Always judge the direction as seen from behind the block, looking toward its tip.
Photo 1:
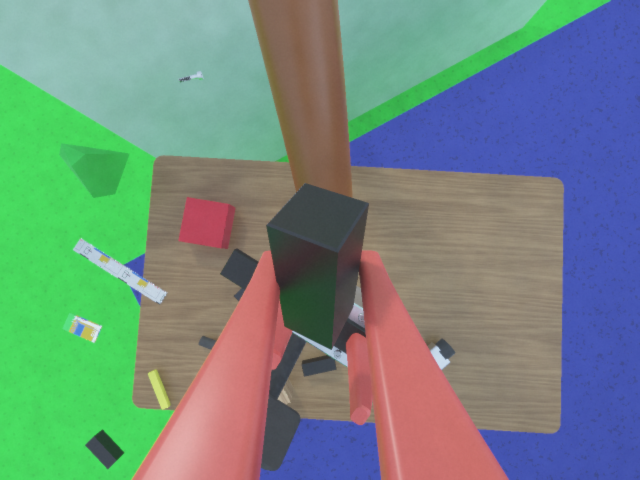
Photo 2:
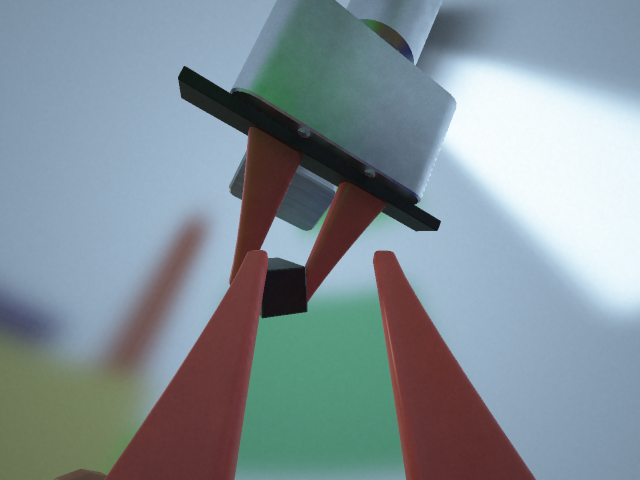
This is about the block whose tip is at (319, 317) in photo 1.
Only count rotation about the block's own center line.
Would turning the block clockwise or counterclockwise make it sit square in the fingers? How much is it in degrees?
counterclockwise, 27.2 deg
